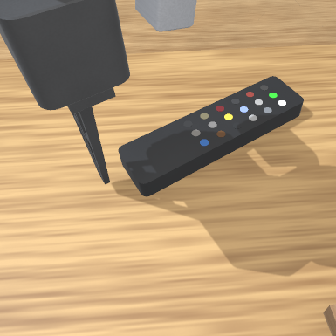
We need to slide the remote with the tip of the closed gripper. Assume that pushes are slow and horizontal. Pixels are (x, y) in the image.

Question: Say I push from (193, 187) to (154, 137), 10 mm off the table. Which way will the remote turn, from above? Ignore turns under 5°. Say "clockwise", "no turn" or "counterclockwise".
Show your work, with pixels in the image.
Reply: In the image, it goes mostly up.
The center of mass is at (216, 130).
The push's line passes left of the center of mass.
Pushing up, left of the center of mass, turns it clockwise.
Answer: clockwise
